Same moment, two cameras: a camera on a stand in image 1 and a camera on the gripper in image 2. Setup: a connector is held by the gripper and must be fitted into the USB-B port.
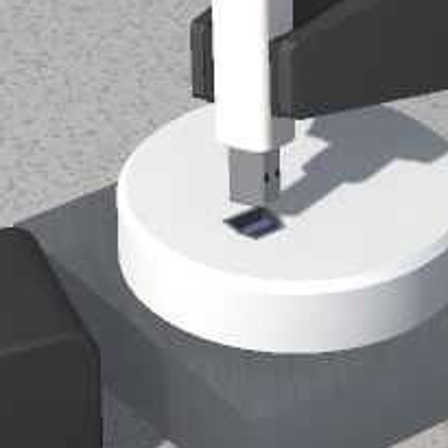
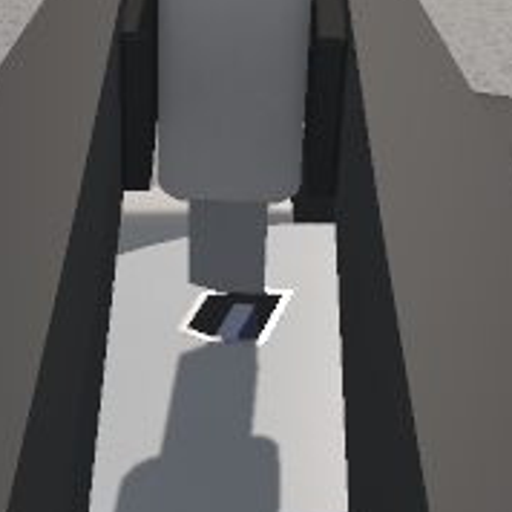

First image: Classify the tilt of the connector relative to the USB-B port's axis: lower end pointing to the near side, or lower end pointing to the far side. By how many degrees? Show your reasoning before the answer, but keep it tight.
Lower end at (257, 199)
30 mm back along its center line: (253, 52)
If it were straight, that would be at (257, 68)
The difference has a component of 19.3 px to the far side
At about 2.77 px/mm, that's 19.3 / 2.77 = 7.0 mm
Its tail end leans asin(7.0 / 30) = 13° that way, so its lower end points to the near side
=> Near side, 13°
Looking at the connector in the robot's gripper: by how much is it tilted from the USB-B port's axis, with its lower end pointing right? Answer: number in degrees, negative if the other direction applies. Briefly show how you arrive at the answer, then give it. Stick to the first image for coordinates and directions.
Lower end at (257, 199)
30 mm back along its center line: (253, 52)
If it were straight, that would be at (257, 68)
The difference has a component of 3.9 px left
At about 5.25 px/mm, that's 3.9 / 5.25 = 0.7 mm
Its tail end leans asin(0.7 / 30) = 1° that way, so its lower end points right
=> 1
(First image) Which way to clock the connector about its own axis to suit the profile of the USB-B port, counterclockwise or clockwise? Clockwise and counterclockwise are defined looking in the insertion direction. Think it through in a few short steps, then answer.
Across its lower end, its midline runs from (242, 195) to (272, 202)
Matched to the USB-B port, that would run from (246, 194) to (268, 204)
So it's rolled about 18° counterclockwise
=> Clockwise
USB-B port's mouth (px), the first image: (256, 222)
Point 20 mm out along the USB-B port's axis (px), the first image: (256, 137)
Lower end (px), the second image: (226, 266)
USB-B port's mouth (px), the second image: (233, 314)
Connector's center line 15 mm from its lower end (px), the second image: (230, 140)
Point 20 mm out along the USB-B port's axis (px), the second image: (206, 131)
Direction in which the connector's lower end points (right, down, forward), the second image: [-0.02, 0.85, 0.53]
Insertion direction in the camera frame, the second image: [0.13, 0.92, 0.37]
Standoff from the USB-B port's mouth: 5.5 mm
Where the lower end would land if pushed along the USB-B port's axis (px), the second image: (233, 315)
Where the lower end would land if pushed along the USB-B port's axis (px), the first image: (257, 222)
